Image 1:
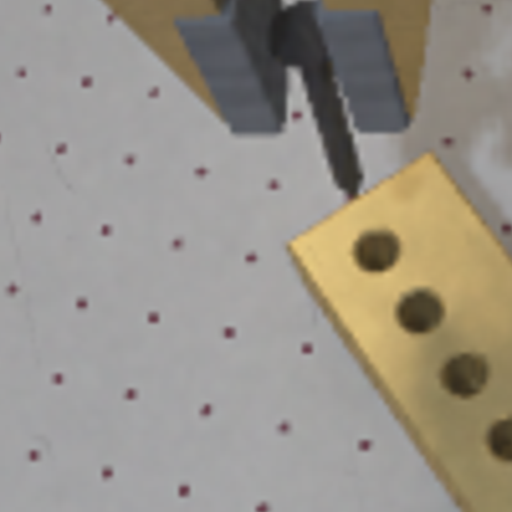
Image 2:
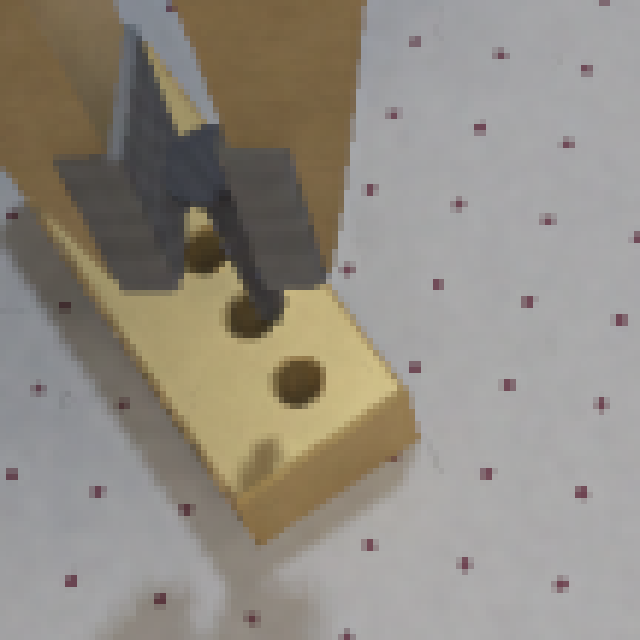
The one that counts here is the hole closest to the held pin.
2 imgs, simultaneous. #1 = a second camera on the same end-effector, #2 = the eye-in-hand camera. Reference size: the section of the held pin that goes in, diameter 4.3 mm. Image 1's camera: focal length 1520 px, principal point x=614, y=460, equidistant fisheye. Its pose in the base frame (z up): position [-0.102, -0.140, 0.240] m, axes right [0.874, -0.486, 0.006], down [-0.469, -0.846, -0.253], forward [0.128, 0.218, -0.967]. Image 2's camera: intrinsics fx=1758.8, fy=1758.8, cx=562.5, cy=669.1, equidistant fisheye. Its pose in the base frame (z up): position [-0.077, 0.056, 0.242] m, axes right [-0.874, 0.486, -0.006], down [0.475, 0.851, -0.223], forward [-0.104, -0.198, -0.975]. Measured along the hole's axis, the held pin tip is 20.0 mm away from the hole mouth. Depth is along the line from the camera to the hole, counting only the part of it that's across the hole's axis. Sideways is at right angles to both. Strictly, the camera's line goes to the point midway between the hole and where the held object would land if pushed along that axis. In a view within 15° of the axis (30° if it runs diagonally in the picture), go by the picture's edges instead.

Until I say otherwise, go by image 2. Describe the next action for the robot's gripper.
It's lined up and straight, so slide it straight in.
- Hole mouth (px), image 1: x=376, y=250
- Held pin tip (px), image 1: x=354, y=197
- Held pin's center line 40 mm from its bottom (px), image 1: x=311, y=52
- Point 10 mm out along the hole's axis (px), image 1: x=367, y=225
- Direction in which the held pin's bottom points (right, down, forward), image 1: [-0.02, 0.29, 0.96]
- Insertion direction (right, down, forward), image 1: [-0.01, 0.25, 0.97]
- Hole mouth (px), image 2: x=297, y=381
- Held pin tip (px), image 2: x=278, y=322
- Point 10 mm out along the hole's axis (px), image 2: x=286, y=352
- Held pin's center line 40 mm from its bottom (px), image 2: x=214, y=184
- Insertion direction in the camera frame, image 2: [0.01, 0.22, 0.97]
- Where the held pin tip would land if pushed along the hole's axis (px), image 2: x=301, y=381
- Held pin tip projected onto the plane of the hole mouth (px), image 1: x=373, y=249
